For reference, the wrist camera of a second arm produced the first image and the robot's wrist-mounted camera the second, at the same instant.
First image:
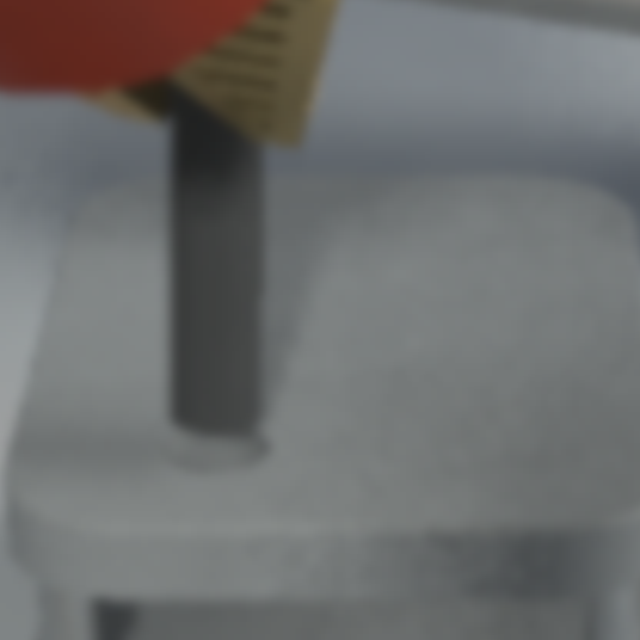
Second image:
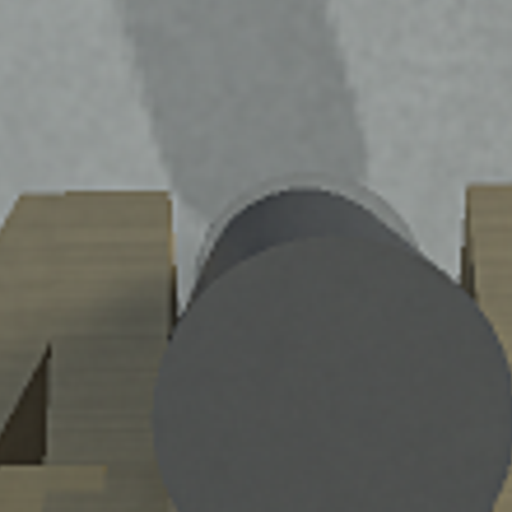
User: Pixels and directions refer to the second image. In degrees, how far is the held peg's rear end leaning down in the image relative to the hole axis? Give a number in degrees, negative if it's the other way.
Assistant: -3

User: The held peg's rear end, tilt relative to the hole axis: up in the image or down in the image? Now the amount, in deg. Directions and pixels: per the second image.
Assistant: Up, 3 deg

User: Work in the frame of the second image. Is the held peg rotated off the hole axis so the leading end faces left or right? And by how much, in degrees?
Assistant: Left, 2 deg

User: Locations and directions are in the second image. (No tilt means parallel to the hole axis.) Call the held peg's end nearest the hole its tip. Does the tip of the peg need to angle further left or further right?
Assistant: Further right

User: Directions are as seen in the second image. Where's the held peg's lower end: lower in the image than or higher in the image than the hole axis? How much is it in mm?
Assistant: 0 mm
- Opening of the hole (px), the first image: [215, 448]
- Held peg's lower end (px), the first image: [214, 416]
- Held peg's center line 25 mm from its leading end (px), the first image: [217, 140]
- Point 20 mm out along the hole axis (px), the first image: [205, 235]
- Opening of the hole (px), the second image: [309, 289]
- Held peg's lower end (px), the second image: [304, 290]
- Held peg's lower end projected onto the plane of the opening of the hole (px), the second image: [306, 282]
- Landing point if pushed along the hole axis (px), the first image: [215, 446]

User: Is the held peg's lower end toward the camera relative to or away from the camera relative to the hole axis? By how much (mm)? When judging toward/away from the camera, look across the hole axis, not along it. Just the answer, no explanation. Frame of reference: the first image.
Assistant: 0 mm
